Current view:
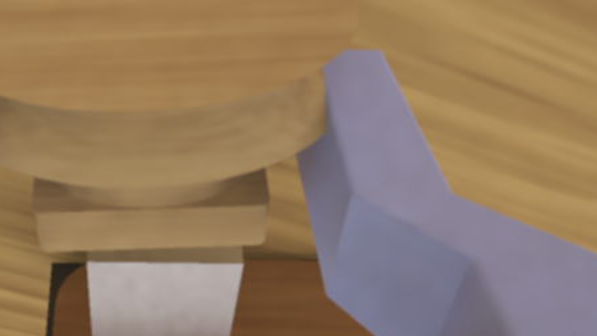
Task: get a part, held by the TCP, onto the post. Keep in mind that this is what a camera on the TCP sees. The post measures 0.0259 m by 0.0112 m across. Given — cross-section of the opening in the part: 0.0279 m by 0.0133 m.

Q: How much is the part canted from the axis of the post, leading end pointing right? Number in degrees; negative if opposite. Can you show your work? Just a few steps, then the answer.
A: Leading end at (151, 200)
30 mm back along its center line: (143, 52)
If it were straight, that would be at (155, 58)
The difference has a component of 12.7 px left
At about 7.99 px/mm, that's 12.7 / 7.99 = 1.6 mm
Its rear end leans asin(1.6 / 30) = 3° that way, so its leading end points right
Answer: 3

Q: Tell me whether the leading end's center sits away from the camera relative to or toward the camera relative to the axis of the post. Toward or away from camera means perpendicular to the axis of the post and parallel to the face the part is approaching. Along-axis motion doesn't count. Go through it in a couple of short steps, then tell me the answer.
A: Leading end at (151, 200), post at (164, 234)
Gap along the axis ≈ 16.3 mm
Pushed straight on, it lands at (149, 257)
Its miss has a component of 23.8 px toward the camera
Scale that way ≈ 5.03 px/mm
Offset = 23.8 / 5.03 = 4.7 mm
Answer: toward

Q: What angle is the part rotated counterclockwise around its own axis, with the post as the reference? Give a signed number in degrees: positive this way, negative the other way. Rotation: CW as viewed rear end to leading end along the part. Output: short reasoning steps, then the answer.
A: Across its leading end, its midline runs from (43, 203) to (259, 196)
Matched to the post, that would run from (43, 202) to (259, 197)
So it's rolled about 1° counterclockwise
Answer: 1

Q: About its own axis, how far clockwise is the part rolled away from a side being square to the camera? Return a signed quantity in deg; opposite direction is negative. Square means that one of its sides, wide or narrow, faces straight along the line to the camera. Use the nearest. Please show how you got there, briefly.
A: Across its leading end, its midline runs from (43, 203) to (259, 196)
Square to the camera, that would run from (43, 205) to (259, 194)
So it's rolled about 1° clockwise
Answer: 1

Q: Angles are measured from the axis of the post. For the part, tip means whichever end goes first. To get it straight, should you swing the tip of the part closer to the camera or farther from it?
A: farther

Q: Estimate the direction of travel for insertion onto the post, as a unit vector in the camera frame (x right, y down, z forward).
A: [0.01, 0.65, 0.76]
